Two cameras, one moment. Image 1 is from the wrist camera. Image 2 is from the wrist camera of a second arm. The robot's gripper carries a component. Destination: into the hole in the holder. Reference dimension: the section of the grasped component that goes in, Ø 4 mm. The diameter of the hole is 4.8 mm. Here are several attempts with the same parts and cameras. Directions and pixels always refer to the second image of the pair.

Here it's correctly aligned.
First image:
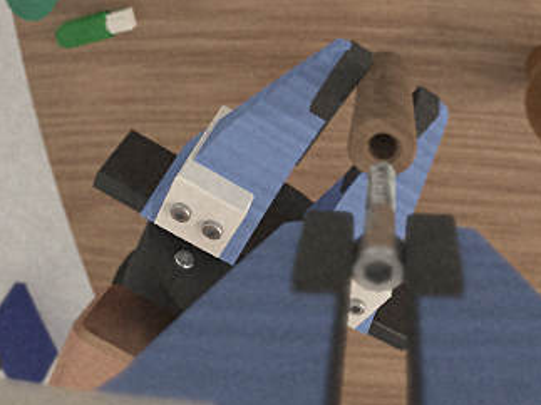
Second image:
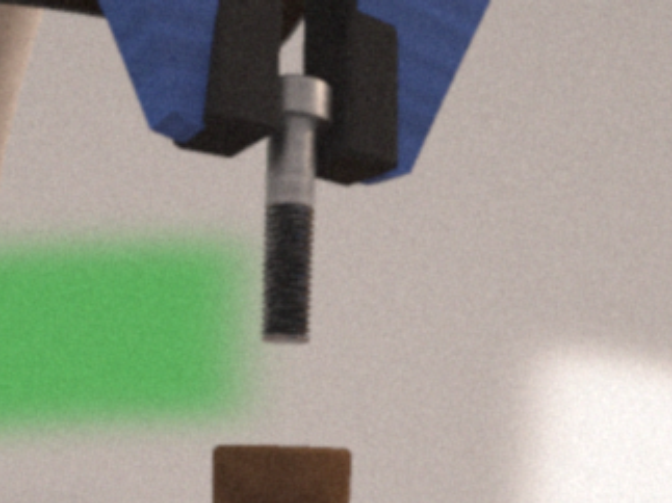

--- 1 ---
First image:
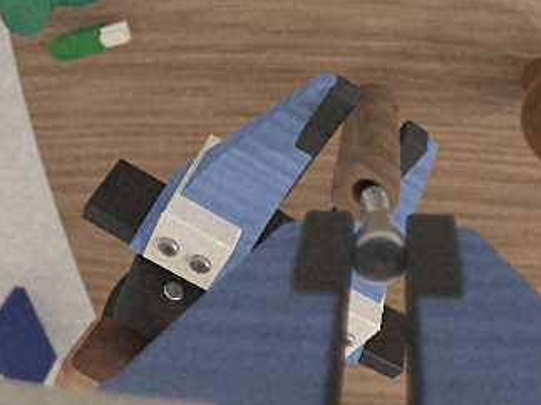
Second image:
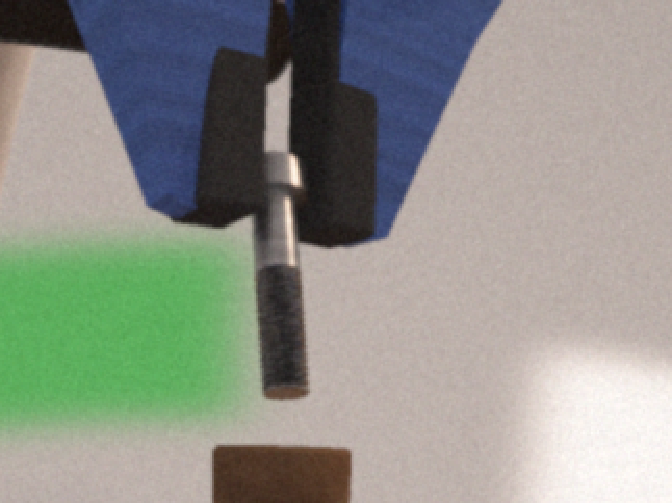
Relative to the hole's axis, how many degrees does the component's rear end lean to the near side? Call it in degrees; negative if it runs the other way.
-13

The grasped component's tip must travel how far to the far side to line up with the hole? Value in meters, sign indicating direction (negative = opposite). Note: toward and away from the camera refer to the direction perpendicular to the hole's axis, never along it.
-0.0022

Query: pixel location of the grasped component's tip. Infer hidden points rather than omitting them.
(286, 394)

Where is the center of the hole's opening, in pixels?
(282, 446)

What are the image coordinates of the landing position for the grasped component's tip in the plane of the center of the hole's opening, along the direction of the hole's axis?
(284, 445)

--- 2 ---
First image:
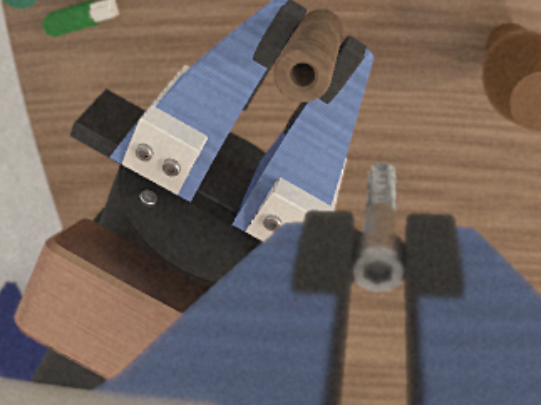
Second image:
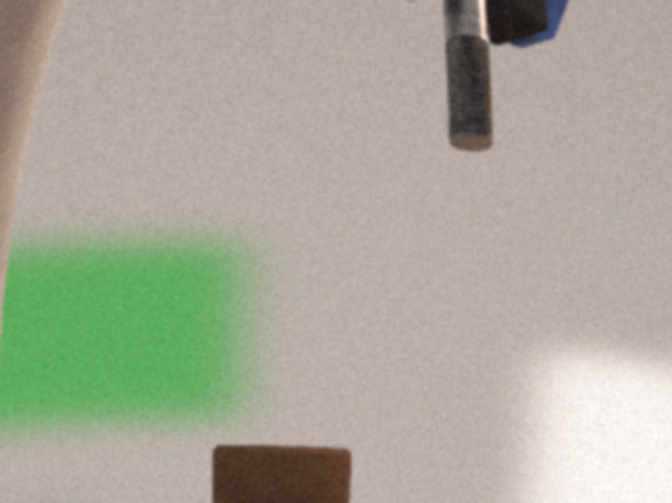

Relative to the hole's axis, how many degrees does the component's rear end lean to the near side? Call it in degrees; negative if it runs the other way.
1

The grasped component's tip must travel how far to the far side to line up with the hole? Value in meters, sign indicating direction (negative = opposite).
-0.0057

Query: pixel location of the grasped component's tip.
(471, 144)

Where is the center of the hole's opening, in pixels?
(282, 446)

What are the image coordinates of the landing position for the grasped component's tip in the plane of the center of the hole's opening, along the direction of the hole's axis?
(461, 456)

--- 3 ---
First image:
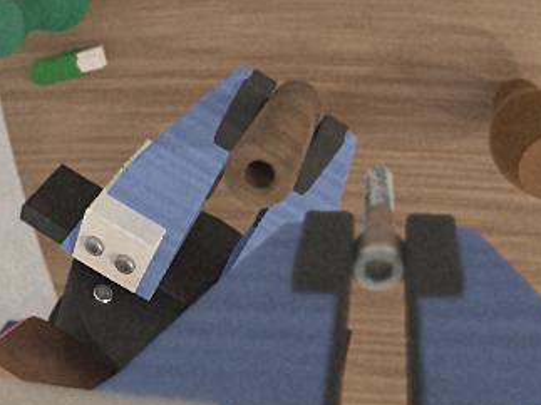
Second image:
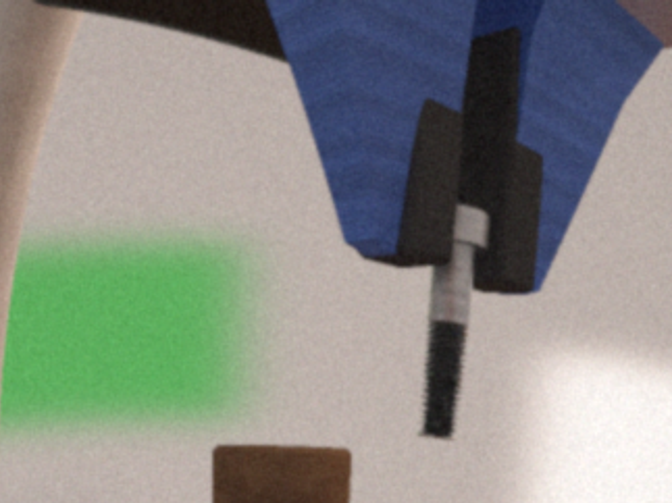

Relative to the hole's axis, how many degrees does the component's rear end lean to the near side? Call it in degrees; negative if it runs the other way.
2

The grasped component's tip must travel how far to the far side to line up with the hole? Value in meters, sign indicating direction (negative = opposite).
-0.0123

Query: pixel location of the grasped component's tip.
(437, 438)

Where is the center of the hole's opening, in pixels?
(282, 446)

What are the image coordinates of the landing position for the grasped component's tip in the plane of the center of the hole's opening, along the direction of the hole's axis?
(436, 453)

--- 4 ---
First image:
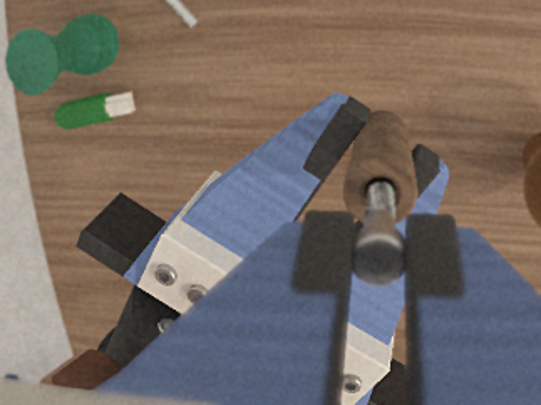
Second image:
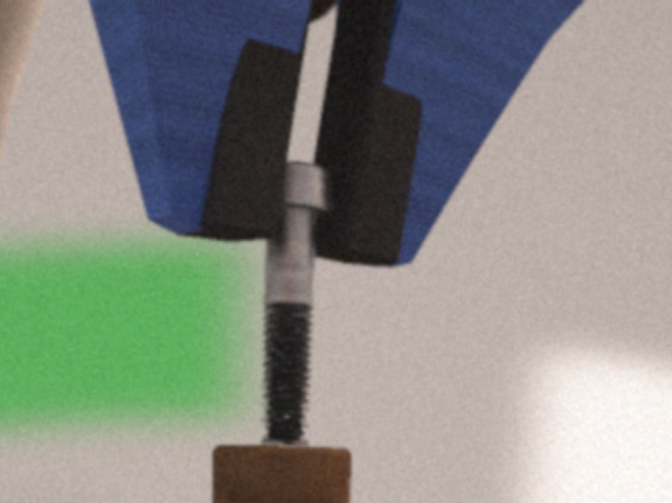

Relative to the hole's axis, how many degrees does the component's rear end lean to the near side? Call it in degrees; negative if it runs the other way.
0

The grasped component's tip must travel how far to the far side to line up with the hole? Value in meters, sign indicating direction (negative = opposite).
0.0000

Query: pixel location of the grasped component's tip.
(284, 444)

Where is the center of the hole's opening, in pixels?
(282, 446)

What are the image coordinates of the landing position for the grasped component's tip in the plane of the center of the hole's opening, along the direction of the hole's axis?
(284, 446)
